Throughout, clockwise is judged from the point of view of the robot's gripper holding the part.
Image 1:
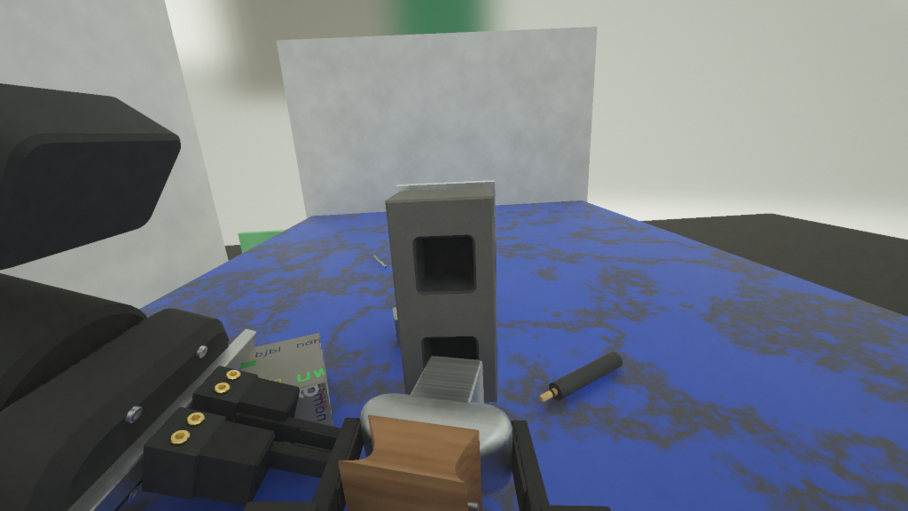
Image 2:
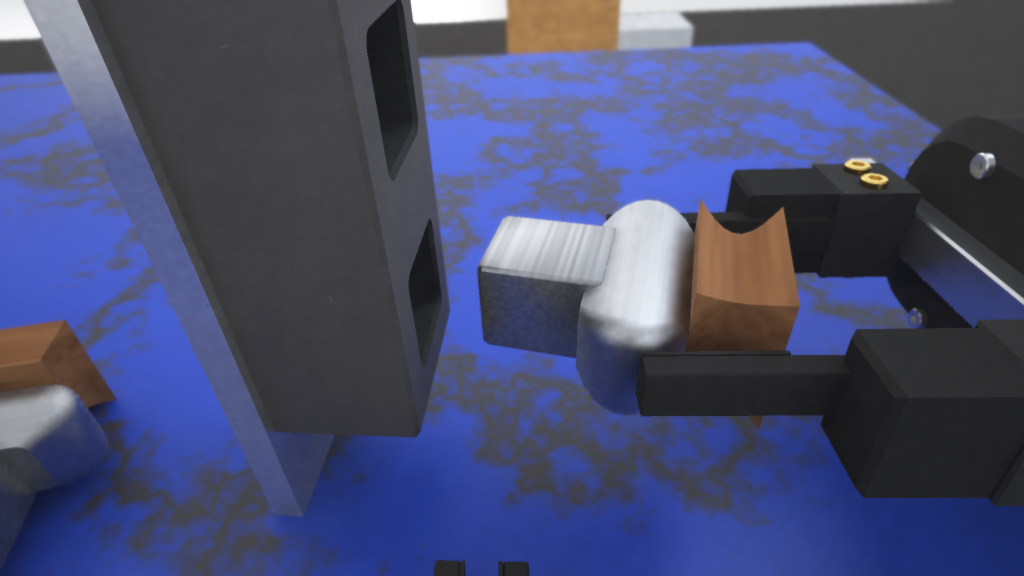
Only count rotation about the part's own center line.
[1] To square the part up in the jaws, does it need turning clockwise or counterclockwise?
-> Clockwise
